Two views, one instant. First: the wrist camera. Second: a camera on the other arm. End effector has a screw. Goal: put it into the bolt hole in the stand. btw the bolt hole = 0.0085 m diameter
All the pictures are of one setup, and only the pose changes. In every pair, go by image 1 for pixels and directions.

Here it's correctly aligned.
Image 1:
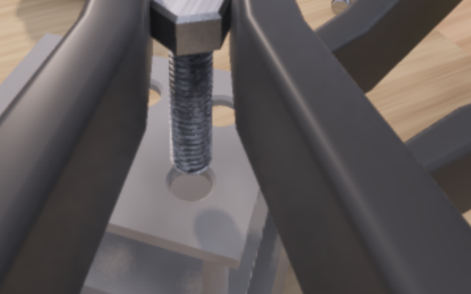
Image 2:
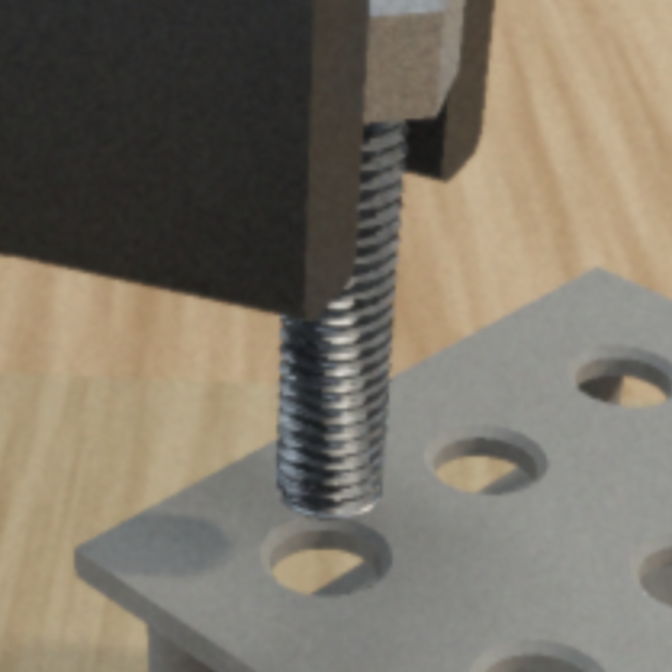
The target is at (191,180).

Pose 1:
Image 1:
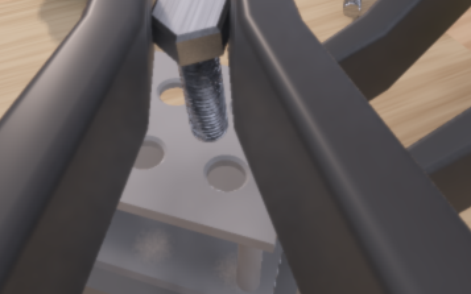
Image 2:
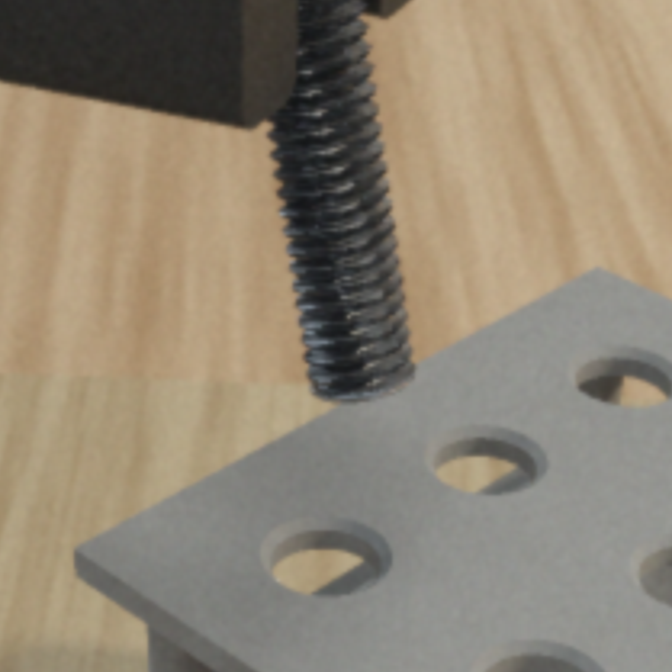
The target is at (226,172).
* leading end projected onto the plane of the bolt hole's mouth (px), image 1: (208,170)
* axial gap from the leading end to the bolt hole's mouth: 13 mm

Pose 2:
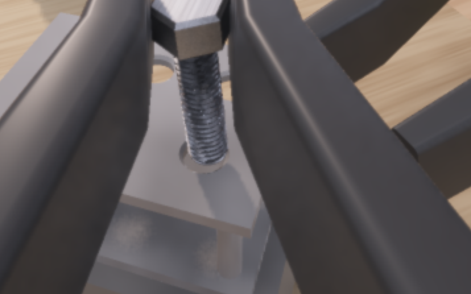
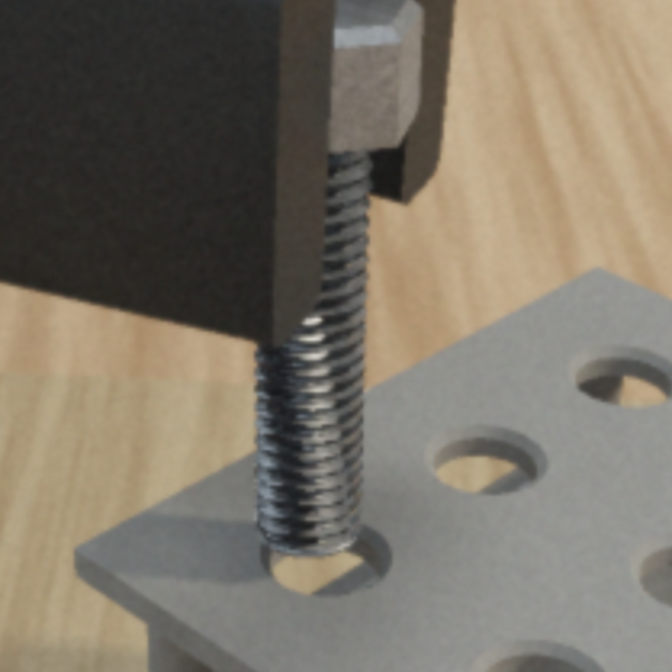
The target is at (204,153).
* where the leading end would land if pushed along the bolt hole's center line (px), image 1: (208,157)
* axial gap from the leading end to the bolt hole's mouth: 2 mm

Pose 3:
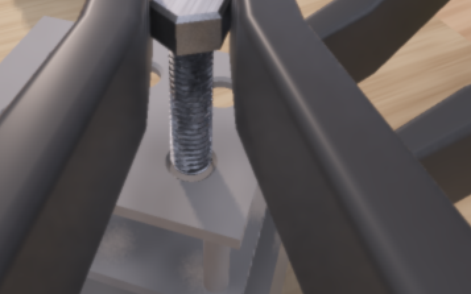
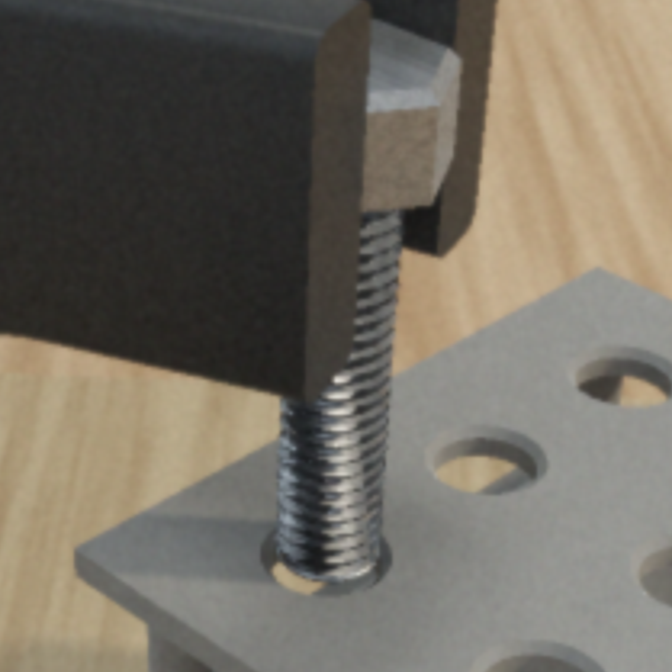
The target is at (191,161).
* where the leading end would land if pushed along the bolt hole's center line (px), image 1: (191,160)
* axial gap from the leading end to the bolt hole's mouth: 0 mm

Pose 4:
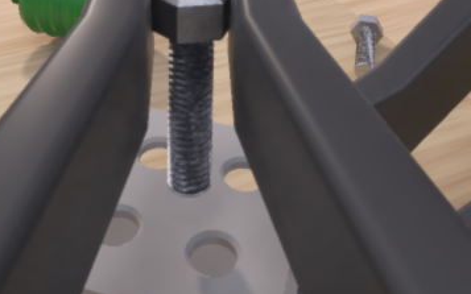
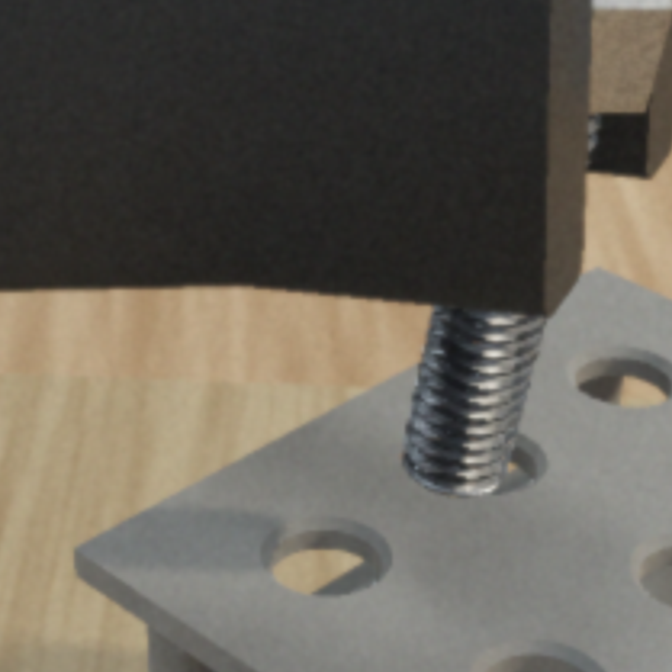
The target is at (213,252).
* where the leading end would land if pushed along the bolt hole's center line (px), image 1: (189,217)
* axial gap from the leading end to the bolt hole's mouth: 8 mm

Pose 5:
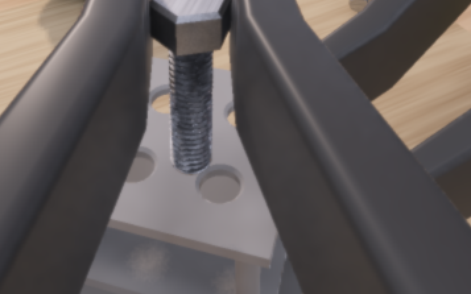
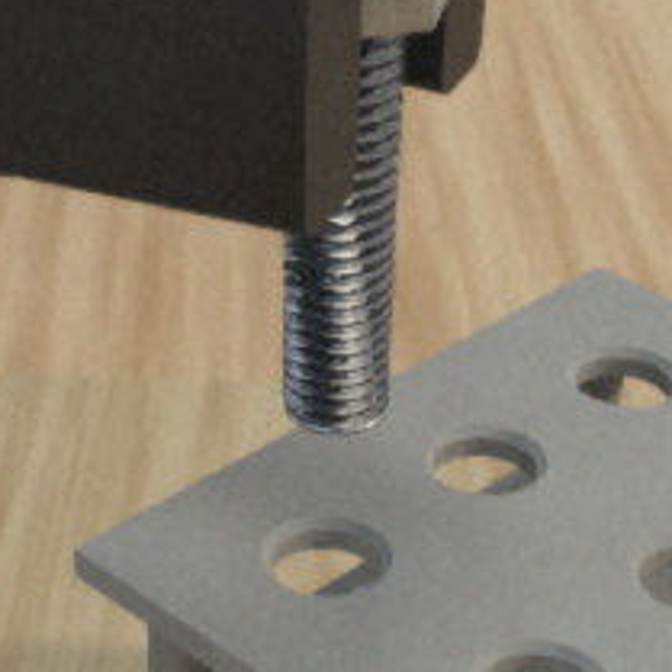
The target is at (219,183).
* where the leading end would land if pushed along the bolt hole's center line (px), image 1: (193,193)
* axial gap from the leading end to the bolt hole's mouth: 9 mm
